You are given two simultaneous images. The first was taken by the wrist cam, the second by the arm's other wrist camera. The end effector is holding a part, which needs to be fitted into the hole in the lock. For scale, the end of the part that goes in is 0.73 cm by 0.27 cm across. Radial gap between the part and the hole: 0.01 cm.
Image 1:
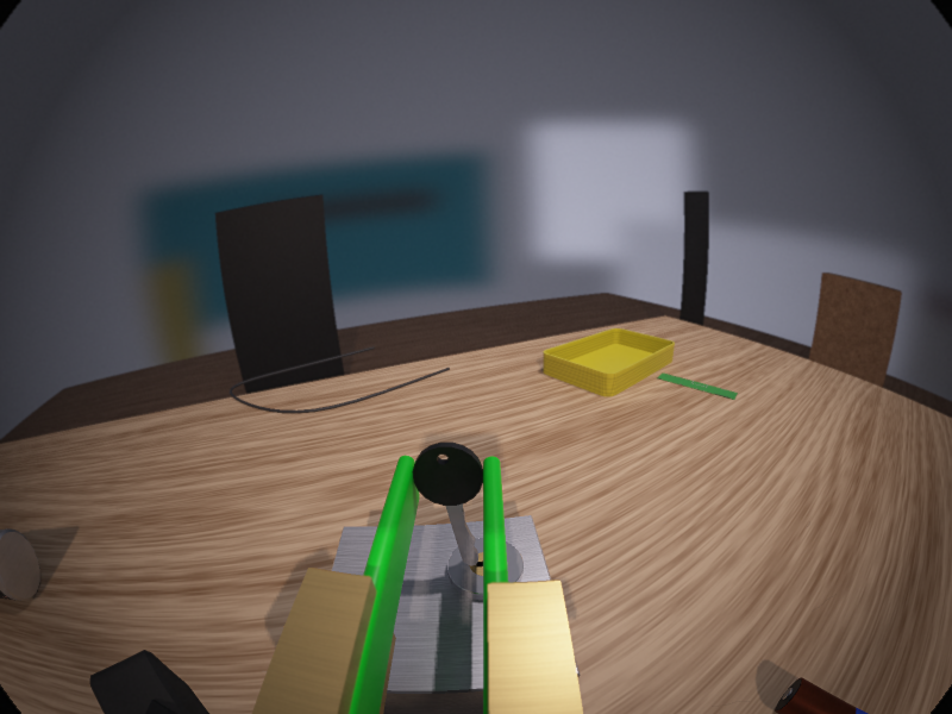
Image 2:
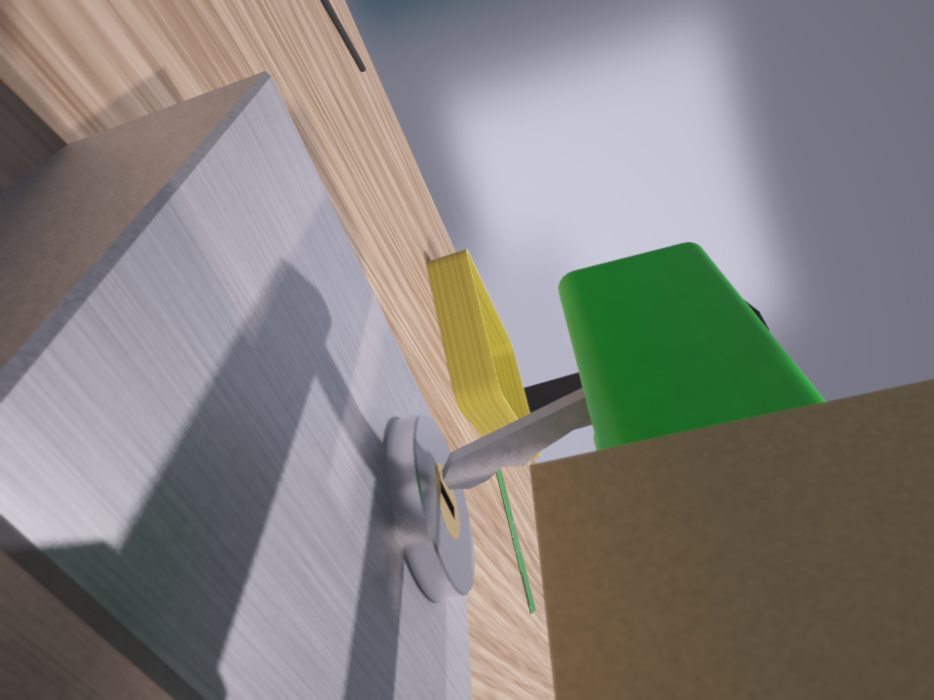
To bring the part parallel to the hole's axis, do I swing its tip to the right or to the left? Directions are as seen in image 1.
left
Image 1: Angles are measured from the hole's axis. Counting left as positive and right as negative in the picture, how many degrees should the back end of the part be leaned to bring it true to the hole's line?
-8°
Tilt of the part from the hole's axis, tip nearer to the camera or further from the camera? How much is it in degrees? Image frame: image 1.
nearer, 7 degrees
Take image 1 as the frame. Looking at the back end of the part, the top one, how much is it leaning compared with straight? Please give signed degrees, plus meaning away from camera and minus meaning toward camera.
+7°
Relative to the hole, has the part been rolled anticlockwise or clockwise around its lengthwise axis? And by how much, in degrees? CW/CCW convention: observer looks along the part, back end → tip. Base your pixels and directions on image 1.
clockwise, 6 degrees
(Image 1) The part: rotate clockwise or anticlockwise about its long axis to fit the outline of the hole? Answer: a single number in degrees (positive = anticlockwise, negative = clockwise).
6
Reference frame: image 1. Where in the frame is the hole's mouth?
[485, 563]
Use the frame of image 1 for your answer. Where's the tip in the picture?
[473, 563]
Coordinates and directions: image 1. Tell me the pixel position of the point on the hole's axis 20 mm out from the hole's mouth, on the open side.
[483, 532]
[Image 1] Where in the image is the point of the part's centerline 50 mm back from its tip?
[444, 463]
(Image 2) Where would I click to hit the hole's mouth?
[447, 500]
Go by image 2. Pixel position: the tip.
[445, 480]
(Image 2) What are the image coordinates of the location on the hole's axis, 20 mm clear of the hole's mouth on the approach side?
[559, 471]
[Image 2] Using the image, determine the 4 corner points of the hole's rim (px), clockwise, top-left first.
[440, 479], [454, 507], [454, 520], [440, 492]
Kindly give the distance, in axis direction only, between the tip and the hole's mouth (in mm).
1 mm
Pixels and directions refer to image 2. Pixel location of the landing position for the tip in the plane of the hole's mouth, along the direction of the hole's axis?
[437, 482]
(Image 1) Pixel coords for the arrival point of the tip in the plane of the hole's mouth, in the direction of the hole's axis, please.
[473, 565]
